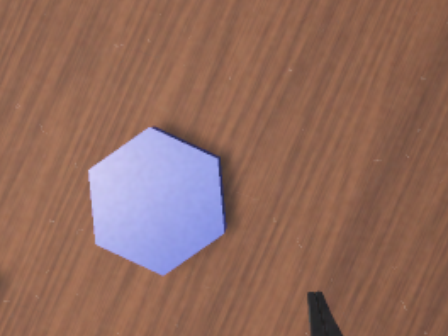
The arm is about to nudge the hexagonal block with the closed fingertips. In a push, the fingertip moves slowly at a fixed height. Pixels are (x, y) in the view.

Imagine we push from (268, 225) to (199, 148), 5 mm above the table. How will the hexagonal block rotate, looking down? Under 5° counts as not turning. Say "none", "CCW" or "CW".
CCW
